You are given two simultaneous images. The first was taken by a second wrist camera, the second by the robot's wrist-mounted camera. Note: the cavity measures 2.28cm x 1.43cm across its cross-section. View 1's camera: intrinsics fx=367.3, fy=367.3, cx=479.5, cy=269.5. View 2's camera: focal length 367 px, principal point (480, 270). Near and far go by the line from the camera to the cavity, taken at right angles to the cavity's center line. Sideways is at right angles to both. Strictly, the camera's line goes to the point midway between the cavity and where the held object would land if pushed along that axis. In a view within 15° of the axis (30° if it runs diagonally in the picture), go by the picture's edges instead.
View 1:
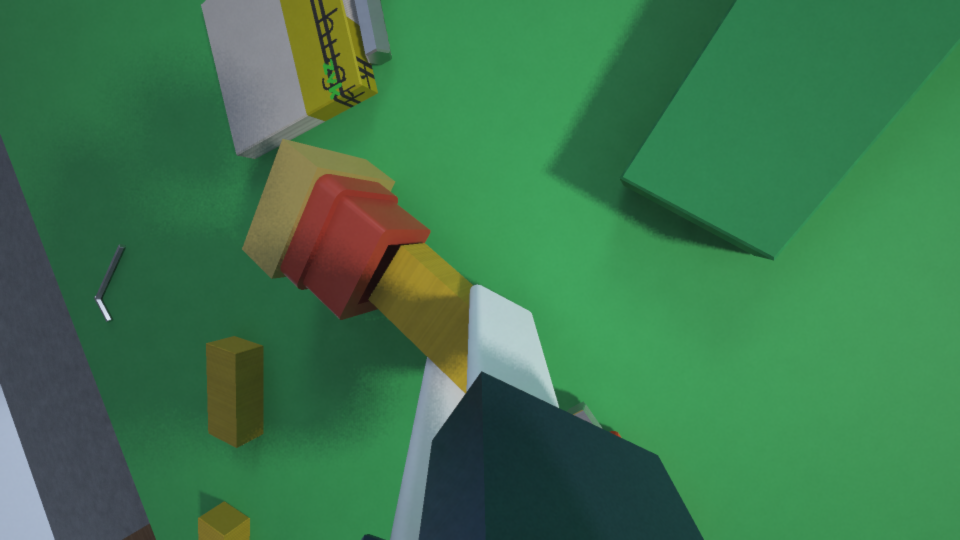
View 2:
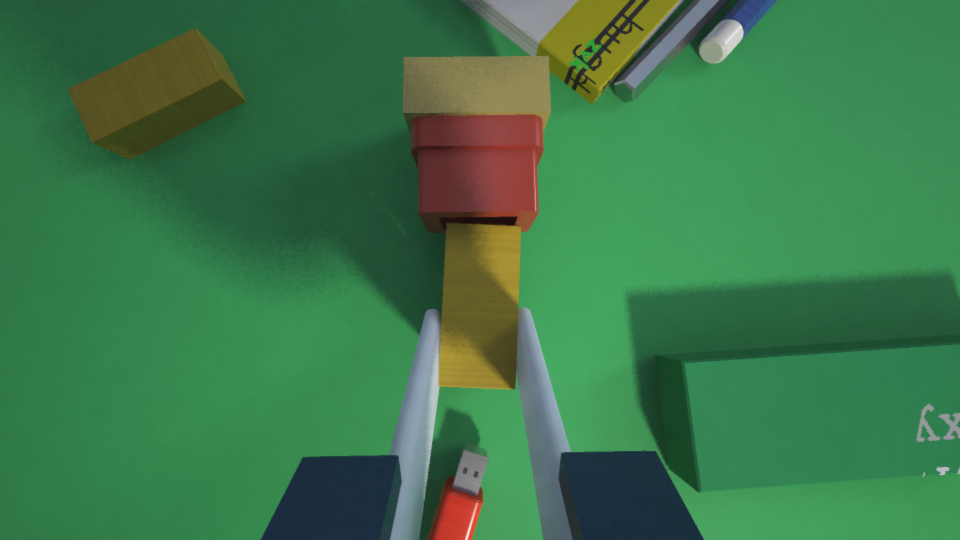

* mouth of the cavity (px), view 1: (387, 273)
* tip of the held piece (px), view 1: (396, 270)
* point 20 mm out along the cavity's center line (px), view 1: (432, 311)
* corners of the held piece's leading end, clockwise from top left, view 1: (400, 244), (424, 242), (393, 291), (367, 298)
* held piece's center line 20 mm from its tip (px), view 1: (440, 310)
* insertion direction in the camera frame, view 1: [-0.76, -0.59, 0.28]
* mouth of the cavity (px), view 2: (478, 223)
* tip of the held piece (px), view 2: (483, 228)
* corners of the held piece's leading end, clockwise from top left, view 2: (446, 222), (521, 225), (516, 233), (450, 230)
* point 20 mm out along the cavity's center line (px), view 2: (479, 288)
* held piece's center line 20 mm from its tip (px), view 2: (480, 292)
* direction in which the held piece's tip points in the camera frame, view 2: [0.04, -0.99, 0.09]
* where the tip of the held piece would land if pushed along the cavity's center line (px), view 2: (483, 225)
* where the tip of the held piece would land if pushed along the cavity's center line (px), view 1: (394, 268)
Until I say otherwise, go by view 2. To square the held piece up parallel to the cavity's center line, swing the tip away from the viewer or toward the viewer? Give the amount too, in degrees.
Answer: 2° away
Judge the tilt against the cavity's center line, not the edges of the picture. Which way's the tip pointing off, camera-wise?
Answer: Toward the camera.
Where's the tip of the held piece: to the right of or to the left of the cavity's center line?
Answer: right
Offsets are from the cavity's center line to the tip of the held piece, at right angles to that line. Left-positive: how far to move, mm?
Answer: 2 mm
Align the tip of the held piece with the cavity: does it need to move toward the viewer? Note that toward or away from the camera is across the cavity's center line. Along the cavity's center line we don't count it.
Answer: yes
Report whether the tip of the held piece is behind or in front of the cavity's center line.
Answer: behind
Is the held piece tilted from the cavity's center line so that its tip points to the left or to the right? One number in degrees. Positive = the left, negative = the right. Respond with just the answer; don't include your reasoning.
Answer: -3
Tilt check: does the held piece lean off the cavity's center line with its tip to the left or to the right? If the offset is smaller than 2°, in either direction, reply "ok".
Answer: right
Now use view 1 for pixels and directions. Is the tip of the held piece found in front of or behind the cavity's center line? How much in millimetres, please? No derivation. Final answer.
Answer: 1 mm behind
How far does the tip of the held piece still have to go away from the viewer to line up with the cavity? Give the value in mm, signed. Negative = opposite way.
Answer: -1
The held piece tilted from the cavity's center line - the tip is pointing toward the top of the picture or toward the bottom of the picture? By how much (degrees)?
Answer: 2° up
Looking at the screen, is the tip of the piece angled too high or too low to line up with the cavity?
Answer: Too high
